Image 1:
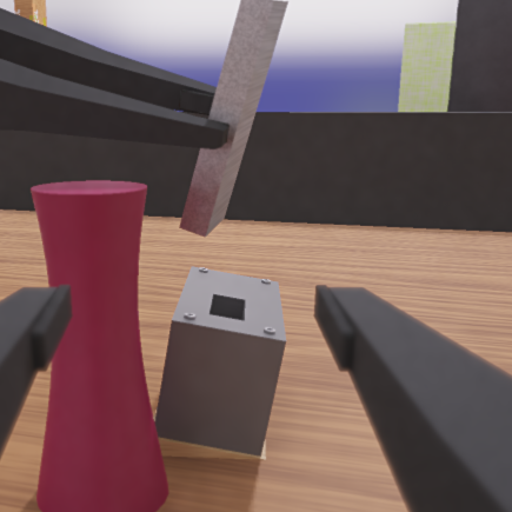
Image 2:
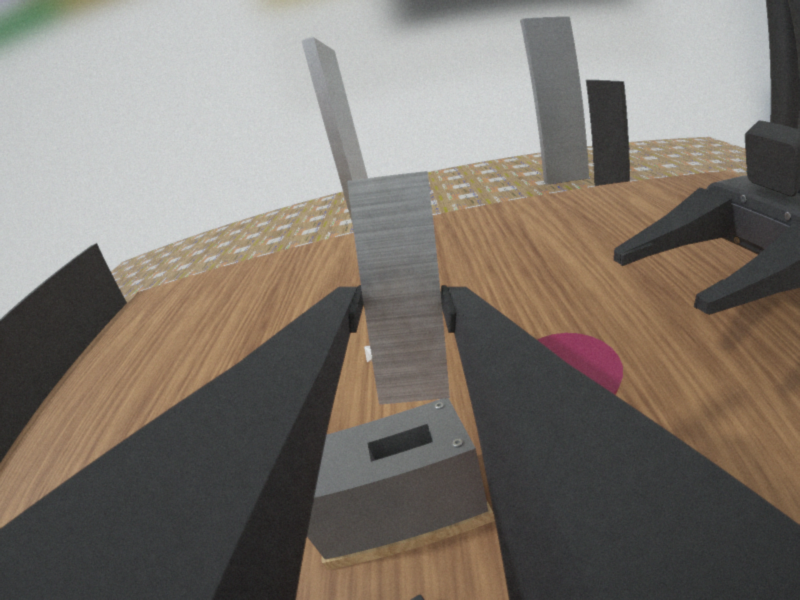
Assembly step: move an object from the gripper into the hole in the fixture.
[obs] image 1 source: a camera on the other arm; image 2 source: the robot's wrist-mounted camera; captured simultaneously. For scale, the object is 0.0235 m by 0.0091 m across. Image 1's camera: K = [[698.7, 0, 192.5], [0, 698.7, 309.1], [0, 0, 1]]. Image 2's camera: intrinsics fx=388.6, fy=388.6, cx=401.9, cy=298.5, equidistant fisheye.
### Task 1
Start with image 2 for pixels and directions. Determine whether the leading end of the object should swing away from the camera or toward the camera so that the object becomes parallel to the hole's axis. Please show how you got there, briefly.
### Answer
If it were straight, the object would be seen about 55° from end-on
It's seen about 62° from end-on
Its back end leans 62 - 55 = 7° away from the camera, so its leading end points toward the camera
So: Away
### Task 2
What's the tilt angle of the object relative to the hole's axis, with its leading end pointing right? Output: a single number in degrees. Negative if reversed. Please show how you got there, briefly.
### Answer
Leading end at x=414, y=395
50 mm back along its center line: x=396, y=247
If it were straight, that would be at x=372, y=256
The difference has a component of 26.6 px right
At about 3.35 px/mm, that's 26.6 / 3.35 = 7.9 mm
Its back end leans asin(7.9 / 50) = 9° that way, so its leading end points left
So: -9
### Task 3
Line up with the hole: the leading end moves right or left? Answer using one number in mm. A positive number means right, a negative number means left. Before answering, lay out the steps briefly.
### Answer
Leading end at x=414, y=395, hole at x=400, y=442
Gap along the axis ≈ 30.2 mm
Pushed straight in, it lands at x=432, y=455
Its miss has a component of 26.7 px right
Scale that way ≈ 2.52 px/mm
Offset = 26.7 / 2.52 = 10.6 mm
So: -10.6
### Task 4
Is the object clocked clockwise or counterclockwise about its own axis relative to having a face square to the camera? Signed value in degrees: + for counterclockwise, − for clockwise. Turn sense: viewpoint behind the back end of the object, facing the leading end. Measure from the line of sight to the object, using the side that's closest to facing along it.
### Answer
-3
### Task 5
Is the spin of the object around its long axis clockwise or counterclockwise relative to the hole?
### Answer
Clockwise
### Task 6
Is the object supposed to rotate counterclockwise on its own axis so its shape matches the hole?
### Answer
Yes
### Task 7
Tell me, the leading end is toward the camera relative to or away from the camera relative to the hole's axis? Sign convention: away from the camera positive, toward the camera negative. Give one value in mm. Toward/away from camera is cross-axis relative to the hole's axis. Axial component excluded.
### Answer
-13.8
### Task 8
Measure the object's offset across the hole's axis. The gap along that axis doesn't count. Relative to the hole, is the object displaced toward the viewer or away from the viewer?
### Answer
Toward the viewer
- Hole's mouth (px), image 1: x=228, y=306
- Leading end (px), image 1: x=202, y=223
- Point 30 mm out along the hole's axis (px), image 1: x=243, y=225
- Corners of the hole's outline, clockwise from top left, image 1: x=213, y=293, x=245, y=299, x=244, y=321, x=208, y=314
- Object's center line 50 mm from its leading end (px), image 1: x=245, y=72
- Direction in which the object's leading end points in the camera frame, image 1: [-0.25, 0.86, 0.44]
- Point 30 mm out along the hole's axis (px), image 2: x=379, y=384
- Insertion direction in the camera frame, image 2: [0.25, 0.90, 0.35]
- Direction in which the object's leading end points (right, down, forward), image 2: [0.12, 0.97, 0.23]
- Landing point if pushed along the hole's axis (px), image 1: x=187, y=308
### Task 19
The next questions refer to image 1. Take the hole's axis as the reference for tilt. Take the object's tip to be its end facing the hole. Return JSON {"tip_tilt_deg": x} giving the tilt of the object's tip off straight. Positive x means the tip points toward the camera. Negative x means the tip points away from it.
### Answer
{"tip_tilt_deg": -9}
